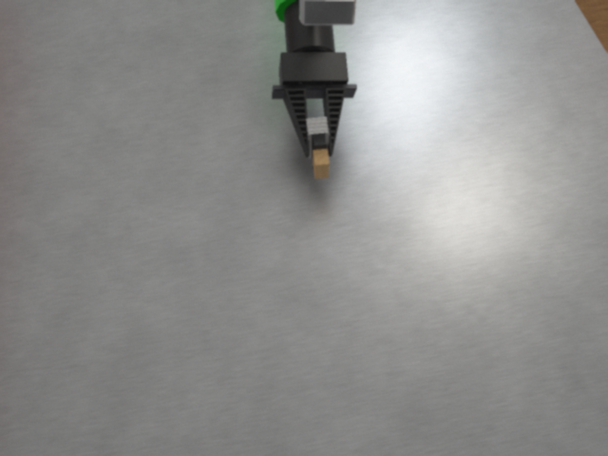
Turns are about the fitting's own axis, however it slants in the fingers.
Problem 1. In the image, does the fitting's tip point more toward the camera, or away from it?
Toward
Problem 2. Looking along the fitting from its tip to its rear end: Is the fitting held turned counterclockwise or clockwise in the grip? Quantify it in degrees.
Counterclockwise, 6°
